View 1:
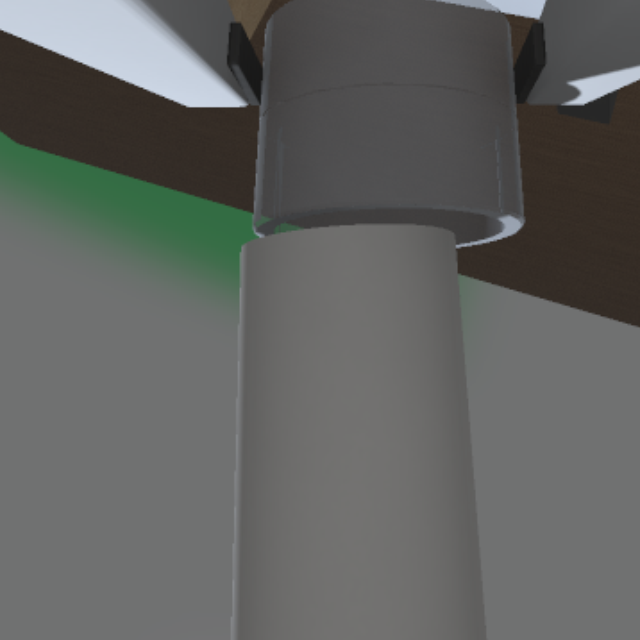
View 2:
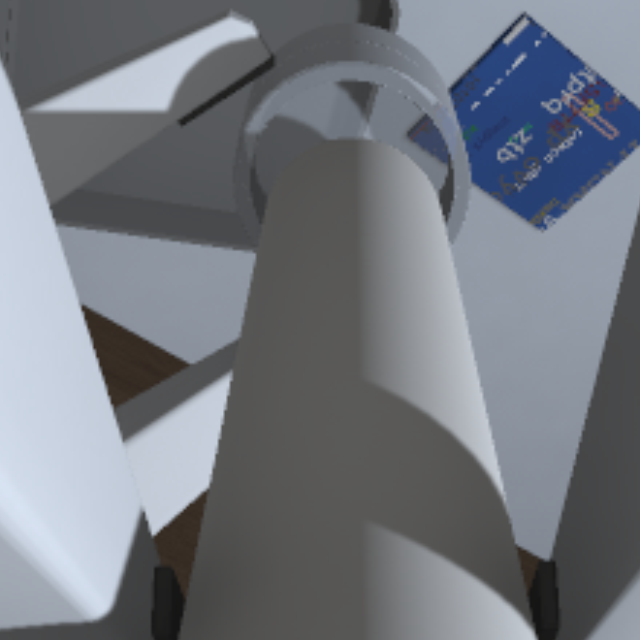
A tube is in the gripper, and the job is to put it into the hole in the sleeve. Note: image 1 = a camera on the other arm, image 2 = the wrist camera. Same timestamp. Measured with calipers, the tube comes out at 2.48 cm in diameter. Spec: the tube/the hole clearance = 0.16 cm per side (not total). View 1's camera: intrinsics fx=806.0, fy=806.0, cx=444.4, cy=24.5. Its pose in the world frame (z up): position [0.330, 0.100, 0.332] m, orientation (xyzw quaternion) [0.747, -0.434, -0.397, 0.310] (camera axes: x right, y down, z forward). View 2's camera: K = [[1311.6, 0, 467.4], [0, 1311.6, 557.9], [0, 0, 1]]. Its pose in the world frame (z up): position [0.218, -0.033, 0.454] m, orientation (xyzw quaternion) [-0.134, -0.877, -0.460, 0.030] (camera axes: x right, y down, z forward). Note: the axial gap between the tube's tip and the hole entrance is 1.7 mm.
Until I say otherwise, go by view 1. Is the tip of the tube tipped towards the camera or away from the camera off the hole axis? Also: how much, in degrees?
1° towards
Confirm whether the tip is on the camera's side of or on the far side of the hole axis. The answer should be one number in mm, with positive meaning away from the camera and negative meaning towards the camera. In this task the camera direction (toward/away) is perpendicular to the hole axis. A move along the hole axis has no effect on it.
-3
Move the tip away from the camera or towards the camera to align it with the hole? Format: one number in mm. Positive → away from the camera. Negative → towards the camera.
+3
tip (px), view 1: (349, 243)
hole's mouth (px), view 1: (390, 232)
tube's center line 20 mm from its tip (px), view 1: (355, 433)
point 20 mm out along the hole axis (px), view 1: (391, 413)
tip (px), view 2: (354, 228)
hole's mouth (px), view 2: (353, 185)
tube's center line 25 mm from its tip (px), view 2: (354, 286)
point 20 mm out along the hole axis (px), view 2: (354, 233)
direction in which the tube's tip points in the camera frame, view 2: [-0.08, -0.50, 0.86]
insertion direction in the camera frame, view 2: [-0.09, -0.54, 0.84]
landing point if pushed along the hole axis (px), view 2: (354, 224)
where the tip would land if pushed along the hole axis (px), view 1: (350, 228)
